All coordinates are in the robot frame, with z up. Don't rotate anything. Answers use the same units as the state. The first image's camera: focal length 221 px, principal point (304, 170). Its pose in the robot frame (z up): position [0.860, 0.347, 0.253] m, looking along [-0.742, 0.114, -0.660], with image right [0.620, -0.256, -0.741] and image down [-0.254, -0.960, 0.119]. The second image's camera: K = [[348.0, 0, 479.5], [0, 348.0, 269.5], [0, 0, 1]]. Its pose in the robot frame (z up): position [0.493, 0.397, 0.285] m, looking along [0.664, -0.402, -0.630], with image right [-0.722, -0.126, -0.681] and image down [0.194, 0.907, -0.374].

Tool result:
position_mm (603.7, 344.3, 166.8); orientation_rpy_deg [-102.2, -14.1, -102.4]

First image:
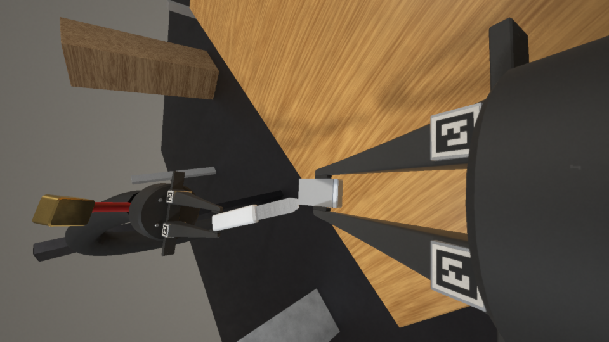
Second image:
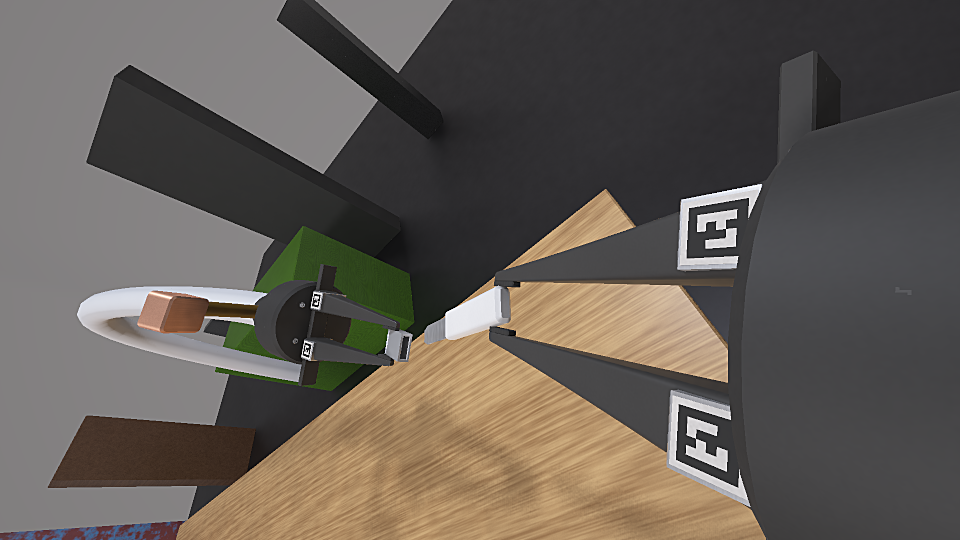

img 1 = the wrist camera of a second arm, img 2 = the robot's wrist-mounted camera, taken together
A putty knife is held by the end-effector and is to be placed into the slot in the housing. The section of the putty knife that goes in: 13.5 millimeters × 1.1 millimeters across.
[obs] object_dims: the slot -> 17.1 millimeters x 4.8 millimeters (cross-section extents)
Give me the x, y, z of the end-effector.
(603.7, 344.3, 166.8)
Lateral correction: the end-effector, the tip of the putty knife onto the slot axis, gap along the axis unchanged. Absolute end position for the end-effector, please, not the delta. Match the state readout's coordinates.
(608.5, 356.0, 174.1)
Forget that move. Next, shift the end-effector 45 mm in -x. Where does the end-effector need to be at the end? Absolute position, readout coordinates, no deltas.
(558.7, 344.3, 166.8)
